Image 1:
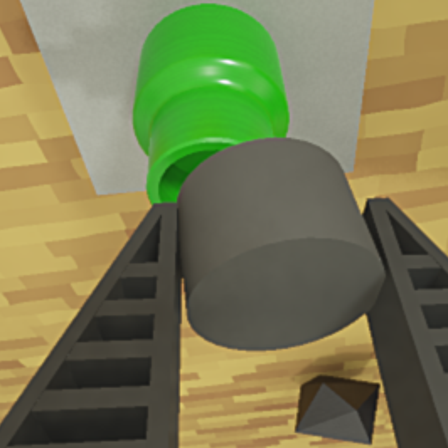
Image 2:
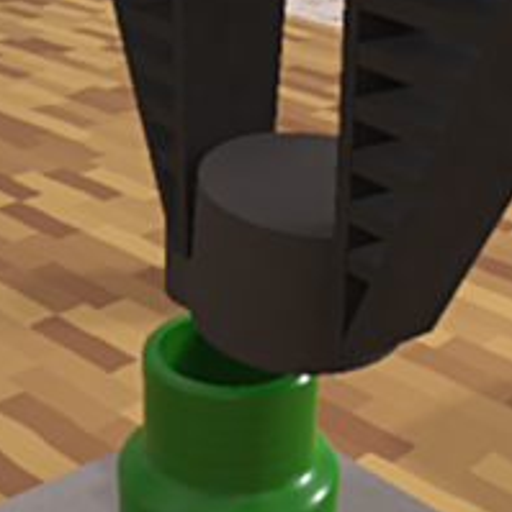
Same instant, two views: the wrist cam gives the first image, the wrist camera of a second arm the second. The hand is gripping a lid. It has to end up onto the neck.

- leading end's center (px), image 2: (297, 312)

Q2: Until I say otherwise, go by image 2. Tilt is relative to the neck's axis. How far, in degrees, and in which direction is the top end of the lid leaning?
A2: 3° to the right
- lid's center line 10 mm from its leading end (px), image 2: (305, 248)
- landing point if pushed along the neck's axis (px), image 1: (258, 171)
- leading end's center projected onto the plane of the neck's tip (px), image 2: (294, 362)
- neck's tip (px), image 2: (231, 348)
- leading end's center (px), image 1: (261, 203)
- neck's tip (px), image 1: (213, 192)
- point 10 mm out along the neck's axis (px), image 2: (233, 284)

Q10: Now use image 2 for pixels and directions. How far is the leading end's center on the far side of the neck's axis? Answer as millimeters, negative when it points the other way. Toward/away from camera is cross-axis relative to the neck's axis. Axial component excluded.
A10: -3.2

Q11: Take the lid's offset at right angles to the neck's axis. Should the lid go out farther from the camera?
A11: Yes
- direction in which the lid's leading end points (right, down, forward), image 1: [-0.15, -0.74, 0.65]
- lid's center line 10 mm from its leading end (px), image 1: (273, 249)
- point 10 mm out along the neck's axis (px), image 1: (215, 232)

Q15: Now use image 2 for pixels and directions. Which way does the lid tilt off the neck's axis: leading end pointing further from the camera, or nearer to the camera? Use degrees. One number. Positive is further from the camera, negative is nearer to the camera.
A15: 5

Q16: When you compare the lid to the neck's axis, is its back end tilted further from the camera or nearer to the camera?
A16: nearer
